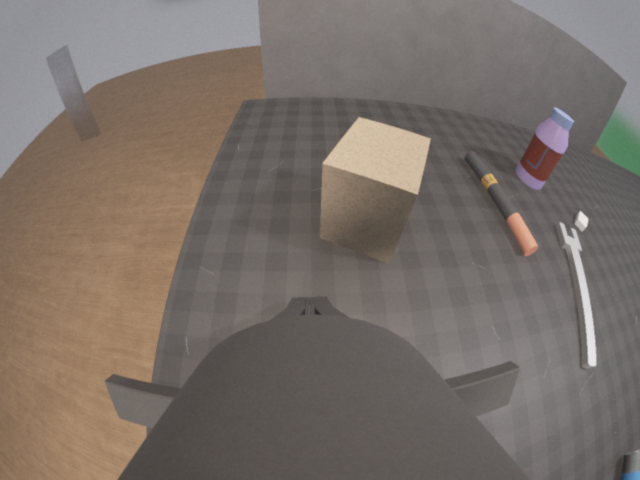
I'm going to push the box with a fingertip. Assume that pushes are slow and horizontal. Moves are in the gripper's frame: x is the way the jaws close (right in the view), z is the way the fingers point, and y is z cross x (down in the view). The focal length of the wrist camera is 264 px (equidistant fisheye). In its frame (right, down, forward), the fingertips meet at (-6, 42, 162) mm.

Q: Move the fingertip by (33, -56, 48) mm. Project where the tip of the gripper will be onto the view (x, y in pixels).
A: (348, 217)

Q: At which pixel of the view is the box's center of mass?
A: (375, 188)

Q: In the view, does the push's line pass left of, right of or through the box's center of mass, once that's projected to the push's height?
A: Left of it

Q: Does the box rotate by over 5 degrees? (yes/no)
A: yes

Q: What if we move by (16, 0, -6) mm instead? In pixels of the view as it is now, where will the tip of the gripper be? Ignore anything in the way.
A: (335, 309)

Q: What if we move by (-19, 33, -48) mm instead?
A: (275, 396)
